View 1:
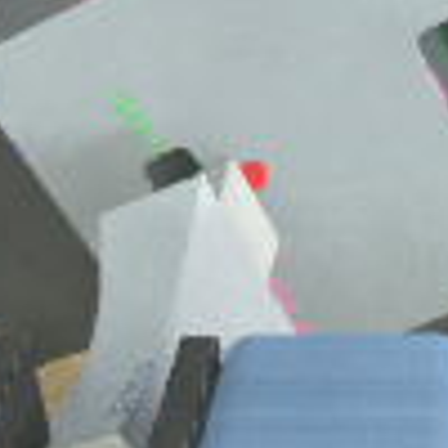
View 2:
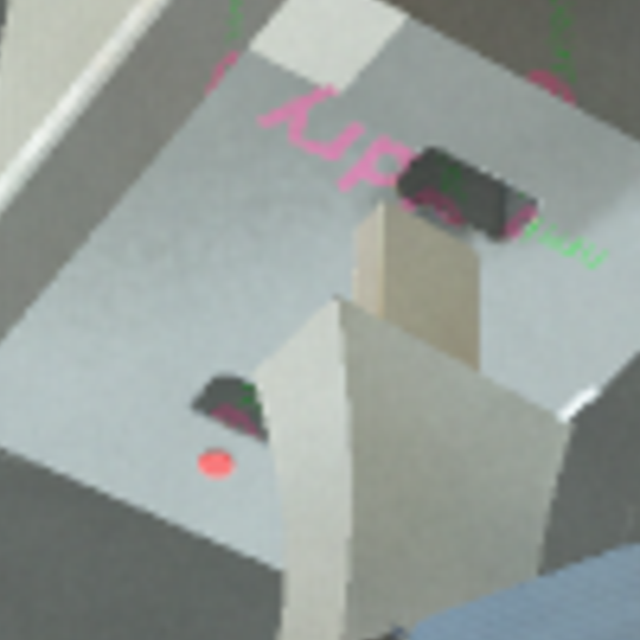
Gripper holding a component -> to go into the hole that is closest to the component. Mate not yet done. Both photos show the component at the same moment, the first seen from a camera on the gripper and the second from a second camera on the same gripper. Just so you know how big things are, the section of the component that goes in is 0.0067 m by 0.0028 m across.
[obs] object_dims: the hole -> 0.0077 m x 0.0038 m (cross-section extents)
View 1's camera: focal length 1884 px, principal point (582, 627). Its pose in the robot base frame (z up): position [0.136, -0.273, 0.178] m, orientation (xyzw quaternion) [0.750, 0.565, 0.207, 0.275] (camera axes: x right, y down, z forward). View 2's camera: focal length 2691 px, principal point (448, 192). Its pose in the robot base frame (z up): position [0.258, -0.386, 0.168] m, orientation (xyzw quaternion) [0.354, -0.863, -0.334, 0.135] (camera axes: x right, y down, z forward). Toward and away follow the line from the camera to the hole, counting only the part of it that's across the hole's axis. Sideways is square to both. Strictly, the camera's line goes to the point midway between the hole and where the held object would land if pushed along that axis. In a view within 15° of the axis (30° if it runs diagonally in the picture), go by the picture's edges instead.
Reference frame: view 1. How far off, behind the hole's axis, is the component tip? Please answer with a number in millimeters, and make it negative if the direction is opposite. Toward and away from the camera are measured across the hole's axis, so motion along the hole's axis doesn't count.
-1.6
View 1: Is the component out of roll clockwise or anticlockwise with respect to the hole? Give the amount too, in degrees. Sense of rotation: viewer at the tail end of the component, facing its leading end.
clockwise, 3 degrees
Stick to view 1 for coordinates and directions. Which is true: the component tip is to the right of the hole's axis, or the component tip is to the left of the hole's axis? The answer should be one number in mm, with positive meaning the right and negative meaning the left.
3.0
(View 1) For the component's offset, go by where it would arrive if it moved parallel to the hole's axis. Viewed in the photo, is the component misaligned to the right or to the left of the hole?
Right
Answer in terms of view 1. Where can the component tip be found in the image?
(238, 205)
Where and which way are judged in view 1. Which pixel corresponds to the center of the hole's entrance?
(193, 202)
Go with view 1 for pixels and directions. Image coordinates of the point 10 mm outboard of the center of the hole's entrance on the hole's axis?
(169, 275)
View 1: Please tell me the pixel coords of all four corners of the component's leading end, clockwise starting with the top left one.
(196, 171), (232, 156), (280, 239), (244, 253)
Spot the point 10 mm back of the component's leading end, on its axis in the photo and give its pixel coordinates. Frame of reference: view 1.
(217, 279)
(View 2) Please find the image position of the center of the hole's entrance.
(467, 197)
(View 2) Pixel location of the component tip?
(417, 239)
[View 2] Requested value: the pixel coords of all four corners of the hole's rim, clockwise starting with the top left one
(429, 145), (544, 206), (504, 247), (389, 188)
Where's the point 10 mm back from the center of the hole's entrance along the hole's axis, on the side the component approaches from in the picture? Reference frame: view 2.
(468, 327)
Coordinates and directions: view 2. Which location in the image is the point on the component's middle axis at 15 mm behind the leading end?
(414, 442)
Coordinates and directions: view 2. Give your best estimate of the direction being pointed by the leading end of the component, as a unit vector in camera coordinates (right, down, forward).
[0.00, -0.67, 0.74]
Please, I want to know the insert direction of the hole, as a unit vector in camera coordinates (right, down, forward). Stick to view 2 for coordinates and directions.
[0.00, -0.67, 0.74]
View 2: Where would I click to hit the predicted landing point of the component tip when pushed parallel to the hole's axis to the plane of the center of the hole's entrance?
(417, 224)
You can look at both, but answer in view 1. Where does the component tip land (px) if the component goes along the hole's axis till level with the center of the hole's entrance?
(241, 197)
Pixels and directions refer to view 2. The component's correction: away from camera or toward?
Toward the camera.
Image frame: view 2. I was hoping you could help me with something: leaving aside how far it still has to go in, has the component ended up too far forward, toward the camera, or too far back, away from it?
back
